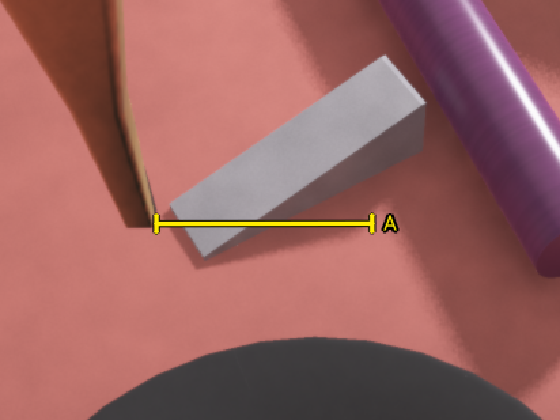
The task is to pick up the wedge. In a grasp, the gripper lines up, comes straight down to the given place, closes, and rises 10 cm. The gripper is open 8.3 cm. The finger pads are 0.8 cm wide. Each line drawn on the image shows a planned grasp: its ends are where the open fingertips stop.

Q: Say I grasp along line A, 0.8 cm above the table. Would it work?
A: No.
